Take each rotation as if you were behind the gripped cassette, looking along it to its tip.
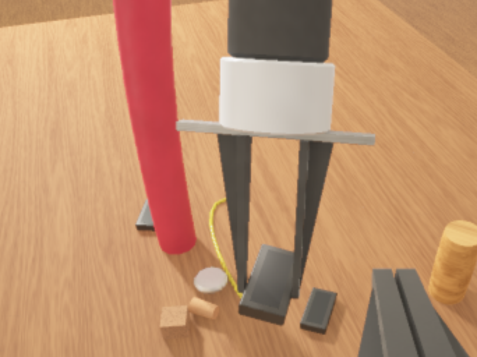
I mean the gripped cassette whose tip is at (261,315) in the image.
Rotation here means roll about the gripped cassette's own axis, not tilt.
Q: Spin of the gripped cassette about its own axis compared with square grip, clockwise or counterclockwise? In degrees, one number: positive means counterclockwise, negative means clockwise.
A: +9
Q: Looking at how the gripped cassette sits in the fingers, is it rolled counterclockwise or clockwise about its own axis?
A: counterclockwise
